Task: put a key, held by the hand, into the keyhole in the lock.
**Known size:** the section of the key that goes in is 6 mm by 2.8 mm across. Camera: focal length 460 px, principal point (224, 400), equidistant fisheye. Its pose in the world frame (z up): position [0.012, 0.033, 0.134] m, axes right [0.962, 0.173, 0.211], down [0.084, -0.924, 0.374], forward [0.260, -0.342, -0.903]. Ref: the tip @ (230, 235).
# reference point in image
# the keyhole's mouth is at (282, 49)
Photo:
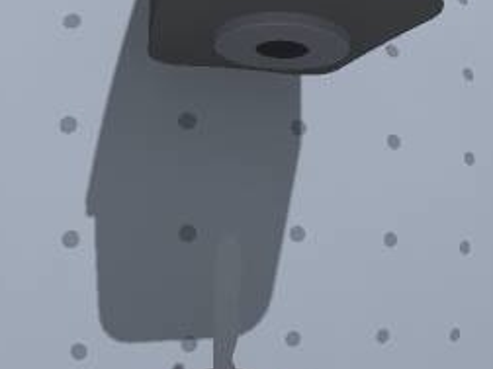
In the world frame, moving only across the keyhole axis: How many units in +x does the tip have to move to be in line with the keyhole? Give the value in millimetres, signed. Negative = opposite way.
11.9

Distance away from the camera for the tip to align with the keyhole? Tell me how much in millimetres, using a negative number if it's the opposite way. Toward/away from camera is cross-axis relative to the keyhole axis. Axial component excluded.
6.6

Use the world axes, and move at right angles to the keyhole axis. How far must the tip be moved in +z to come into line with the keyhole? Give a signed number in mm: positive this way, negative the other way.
-3.4

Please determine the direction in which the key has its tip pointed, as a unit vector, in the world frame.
[-0.15, 0.99, -0.01]

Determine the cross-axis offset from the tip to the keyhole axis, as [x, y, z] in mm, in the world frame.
[11.9, 2.0, -3.4]

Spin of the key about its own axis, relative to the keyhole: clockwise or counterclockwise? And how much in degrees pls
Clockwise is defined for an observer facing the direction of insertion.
Hard to tell from this view: somewhere between 5° clockwise and 28° counterclockwise. A closer look or another angle would help.

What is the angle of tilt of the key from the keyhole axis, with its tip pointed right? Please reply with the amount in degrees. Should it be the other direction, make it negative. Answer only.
1

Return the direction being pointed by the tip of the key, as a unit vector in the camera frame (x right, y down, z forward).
[0.03, -0.93, -0.37]

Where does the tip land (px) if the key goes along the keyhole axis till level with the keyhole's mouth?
(232, 38)

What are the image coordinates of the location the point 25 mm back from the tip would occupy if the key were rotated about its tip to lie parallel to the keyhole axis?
(229, 347)
